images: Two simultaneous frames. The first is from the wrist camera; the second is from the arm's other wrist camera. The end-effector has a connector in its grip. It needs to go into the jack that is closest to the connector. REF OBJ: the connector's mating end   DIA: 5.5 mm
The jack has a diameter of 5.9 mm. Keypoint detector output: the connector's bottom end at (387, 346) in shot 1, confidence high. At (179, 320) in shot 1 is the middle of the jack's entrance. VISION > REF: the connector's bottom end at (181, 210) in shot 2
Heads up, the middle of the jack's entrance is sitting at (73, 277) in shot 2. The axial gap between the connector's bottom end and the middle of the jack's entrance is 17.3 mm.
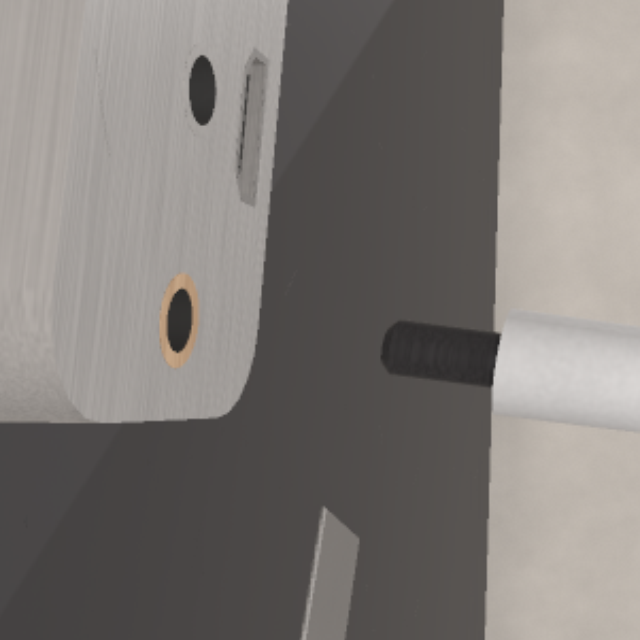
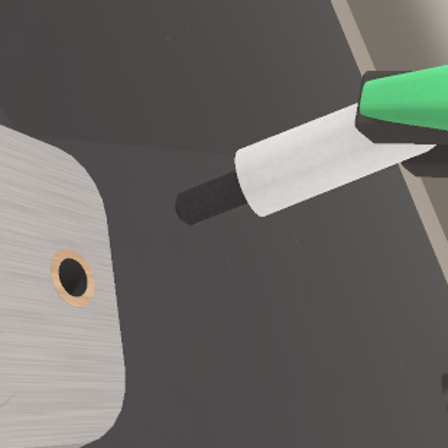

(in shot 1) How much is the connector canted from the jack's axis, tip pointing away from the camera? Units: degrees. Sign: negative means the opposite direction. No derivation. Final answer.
+1.2

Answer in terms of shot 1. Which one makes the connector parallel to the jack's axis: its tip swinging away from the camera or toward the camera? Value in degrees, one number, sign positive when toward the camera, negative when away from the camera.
+1.2

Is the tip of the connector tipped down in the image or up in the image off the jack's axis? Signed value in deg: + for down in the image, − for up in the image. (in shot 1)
-6.0

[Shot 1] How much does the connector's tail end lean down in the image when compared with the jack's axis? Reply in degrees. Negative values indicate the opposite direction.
+6.0

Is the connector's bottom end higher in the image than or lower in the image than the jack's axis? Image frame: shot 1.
lower

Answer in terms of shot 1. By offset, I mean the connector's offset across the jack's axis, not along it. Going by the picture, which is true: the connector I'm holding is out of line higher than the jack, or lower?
lower

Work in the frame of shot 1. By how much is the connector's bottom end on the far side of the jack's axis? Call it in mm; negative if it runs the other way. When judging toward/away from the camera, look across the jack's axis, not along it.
+3

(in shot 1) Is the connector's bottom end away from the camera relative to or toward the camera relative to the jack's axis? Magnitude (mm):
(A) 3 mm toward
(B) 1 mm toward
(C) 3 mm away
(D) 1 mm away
C
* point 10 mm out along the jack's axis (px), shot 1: (297, 324)
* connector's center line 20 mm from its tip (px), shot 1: (596, 373)
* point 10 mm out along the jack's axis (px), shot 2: (134, 248)
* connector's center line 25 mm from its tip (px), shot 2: (339, 147)
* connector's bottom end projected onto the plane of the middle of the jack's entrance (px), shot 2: (79, 258)
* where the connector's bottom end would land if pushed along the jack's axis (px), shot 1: (191, 340)

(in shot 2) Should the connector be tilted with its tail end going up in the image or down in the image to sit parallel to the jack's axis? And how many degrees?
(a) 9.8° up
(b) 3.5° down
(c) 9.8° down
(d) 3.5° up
d

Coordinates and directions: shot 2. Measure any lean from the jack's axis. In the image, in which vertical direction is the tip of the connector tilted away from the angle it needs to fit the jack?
Up
